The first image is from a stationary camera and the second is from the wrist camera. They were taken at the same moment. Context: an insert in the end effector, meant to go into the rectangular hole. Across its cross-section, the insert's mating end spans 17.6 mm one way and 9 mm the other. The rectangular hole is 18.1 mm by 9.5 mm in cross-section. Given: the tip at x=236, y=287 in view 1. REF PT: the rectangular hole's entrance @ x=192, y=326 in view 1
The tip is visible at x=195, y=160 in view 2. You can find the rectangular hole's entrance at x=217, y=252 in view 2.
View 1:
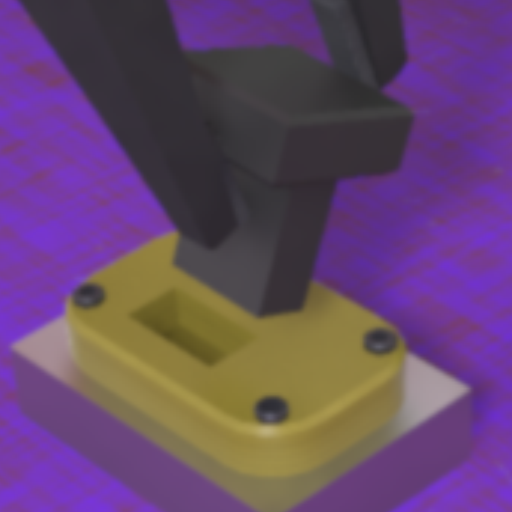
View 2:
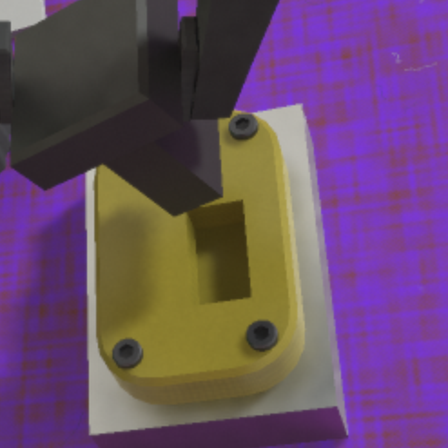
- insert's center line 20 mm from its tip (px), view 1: x=271, y=153
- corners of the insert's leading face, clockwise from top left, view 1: x=171, y=264, x=217, y=258, x=303, y=311, x=257, y=318
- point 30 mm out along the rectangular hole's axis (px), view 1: x=176, y=148
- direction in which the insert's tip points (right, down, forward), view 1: [-0.23, 0.88, 0.42]
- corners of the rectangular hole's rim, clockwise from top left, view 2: x=185, y=209, x=243, y=199, x=251, y=297, x=191, y=306
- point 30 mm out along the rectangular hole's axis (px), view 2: x=172, y=149
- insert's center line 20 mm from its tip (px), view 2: x=118, y=98
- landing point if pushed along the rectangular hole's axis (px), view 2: x=211, y=199
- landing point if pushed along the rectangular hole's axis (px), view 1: x=242, y=354

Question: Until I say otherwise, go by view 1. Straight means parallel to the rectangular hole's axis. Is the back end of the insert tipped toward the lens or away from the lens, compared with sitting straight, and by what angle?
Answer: Away from the lens, 13°

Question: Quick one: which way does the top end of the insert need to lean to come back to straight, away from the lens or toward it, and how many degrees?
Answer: Toward the lens, 13°

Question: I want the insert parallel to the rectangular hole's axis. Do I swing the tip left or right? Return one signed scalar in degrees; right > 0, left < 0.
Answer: +17

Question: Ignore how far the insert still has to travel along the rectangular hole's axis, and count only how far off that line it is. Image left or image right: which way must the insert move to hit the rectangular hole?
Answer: Image left

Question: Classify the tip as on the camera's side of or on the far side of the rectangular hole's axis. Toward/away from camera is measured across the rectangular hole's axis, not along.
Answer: camera's side

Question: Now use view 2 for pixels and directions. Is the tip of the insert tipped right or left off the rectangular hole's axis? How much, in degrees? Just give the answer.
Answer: 20 deg right

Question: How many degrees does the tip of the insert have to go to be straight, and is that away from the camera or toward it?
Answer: 8°, away from the camera
